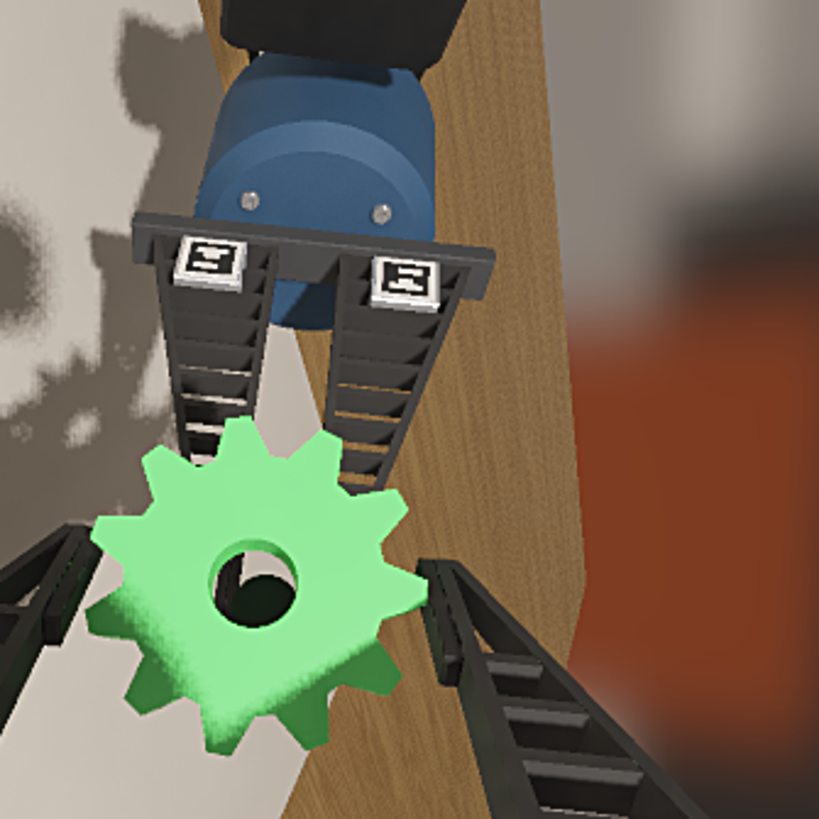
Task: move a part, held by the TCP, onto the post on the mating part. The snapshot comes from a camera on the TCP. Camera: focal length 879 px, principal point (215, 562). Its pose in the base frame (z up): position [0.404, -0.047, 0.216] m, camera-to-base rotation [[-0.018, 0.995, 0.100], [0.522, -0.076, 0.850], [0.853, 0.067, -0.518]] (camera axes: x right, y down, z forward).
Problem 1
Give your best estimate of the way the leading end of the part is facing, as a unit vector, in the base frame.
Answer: [0.23, 0.86, -0.46]

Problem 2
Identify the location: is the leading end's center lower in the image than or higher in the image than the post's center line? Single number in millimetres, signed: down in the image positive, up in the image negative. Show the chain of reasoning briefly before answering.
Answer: Leading end at (254, 591), post at (265, 609)
Gap along the axis ≈ 12.9 mm
Pushed straight on, it lands at (254, 598)
Its miss has a component of 10.7 px up in the image
Scale that way ≈ 6.07 px/mm
Offset = 10.7 / 6.07 = 1.8 mm
Final answer: -1.8

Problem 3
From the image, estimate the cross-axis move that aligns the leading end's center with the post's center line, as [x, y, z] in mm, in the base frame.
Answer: [1.7, 0.6, 1.9]

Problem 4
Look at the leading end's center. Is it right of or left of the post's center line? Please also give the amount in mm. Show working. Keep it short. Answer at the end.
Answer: Leading end at (254, 591), post at (265, 609)
Gap along the axis ≈ 12.9 mm
Pushed straight on, it lands at (254, 598)
Its miss has a component of 11.6 px left
Scale that way ≈ 6.09 px/mm
Offset = 11.6 / 6.09 = 1.9 mm
Final answer: 1.9 mm left

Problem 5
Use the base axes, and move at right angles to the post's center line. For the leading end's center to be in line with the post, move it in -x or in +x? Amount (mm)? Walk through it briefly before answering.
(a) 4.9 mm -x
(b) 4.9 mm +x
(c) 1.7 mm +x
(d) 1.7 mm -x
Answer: Move right ≈ 1.9 mm, along [-0.03, 0.48, 0.87]
Move down in the image ≈ 1.8 mm, along [0.98, -0.18, 0.13]
x: 1.9 × -0.03 + 1.8 × 0.98 = 1.7 mm
Final answer: c

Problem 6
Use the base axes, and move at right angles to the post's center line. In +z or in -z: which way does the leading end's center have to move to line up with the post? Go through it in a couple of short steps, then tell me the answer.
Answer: Move right ≈ 1.9 mm, along [-0.03, 0.48, 0.87]
Move down in the image ≈ 1.8 mm, along [0.98, -0.18, 0.13]
z: 1.9 × 0.87 + 1.8 × 0.13 = 1.9 mm
Final answer: +z
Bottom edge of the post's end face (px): (266, 644)
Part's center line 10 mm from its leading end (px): (253, 584)
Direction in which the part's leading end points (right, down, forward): [0.05, 0.14, 0.99]
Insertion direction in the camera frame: [0.04, 0.12, 0.99]
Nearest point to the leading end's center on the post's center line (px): (266, 603)
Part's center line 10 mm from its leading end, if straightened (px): (254, 585)
